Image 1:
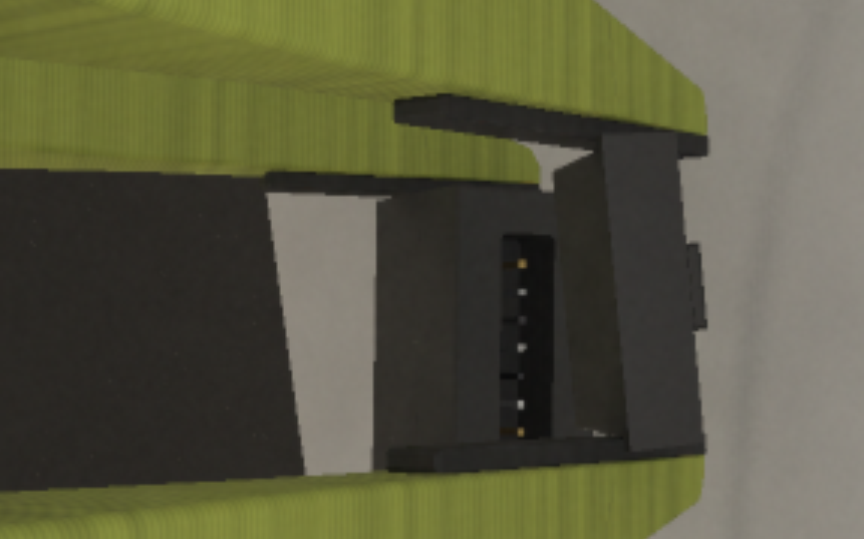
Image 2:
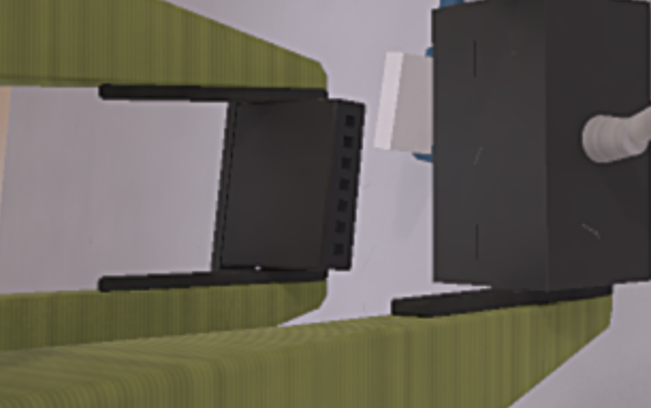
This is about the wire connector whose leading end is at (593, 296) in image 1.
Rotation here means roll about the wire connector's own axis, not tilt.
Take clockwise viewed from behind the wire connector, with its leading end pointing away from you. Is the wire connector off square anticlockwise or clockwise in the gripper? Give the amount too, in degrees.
Anticlockwise, 5.9°

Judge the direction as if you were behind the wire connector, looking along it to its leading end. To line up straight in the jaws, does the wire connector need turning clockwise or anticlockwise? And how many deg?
Clockwise, 5.9°
